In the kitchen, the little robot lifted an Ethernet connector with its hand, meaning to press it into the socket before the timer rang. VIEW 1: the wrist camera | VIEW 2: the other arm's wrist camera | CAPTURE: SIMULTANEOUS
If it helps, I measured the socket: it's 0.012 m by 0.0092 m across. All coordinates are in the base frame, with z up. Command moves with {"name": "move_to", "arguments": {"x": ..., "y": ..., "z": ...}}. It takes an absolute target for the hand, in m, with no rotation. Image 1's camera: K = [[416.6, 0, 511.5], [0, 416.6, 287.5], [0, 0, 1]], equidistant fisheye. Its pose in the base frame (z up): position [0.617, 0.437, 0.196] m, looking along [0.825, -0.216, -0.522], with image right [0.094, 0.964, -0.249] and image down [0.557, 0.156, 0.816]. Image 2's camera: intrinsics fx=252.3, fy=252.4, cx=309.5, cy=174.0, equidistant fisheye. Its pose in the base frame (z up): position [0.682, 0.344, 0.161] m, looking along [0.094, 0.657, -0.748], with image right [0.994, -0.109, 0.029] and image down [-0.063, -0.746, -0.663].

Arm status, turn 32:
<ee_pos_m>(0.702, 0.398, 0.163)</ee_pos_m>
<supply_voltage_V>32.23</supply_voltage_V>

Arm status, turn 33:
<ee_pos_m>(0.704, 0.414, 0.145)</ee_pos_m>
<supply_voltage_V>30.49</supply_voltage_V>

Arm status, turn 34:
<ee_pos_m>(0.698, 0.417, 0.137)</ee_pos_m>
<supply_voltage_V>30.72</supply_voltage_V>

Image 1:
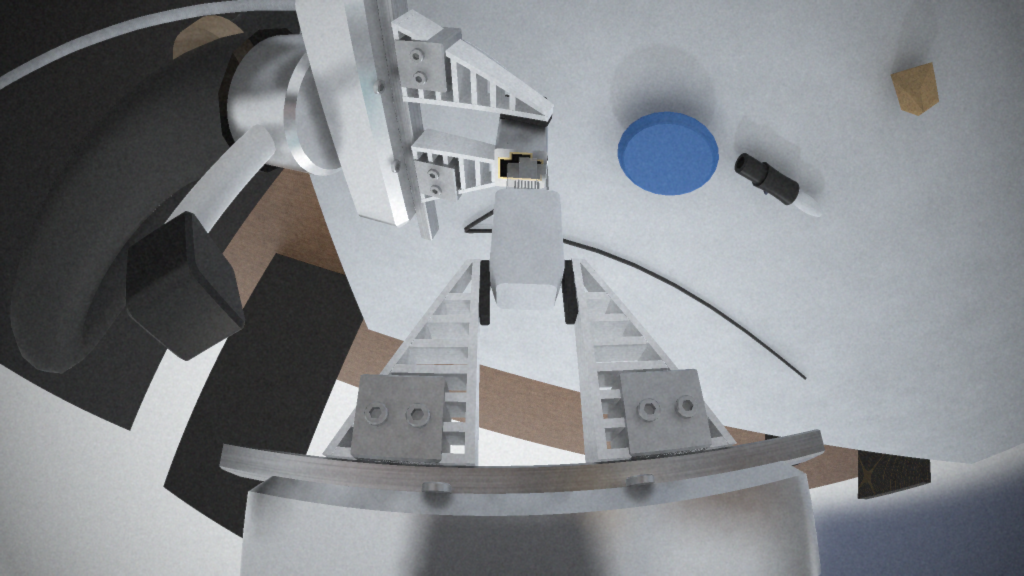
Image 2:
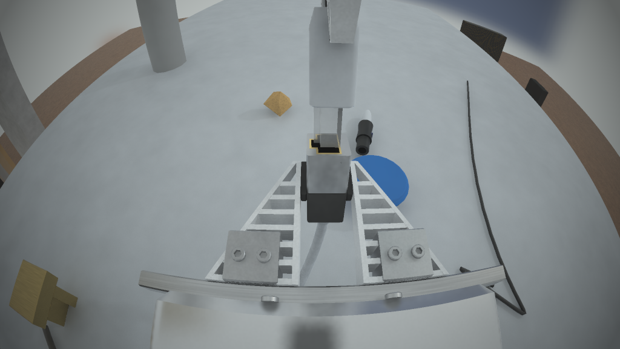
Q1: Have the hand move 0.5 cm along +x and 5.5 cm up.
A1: {"name": "move_to", "arguments": {"x": 0.703, "y": 0.417, "z": 0.192}}
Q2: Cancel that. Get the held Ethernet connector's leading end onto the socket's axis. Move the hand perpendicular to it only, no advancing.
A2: {"name": "move_to", "arguments": {"x": 0.697, "y": 0.415, "z": 0.137}}
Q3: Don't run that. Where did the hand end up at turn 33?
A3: (0.704, 0.414, 0.145)
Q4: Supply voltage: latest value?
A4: 30.72 V
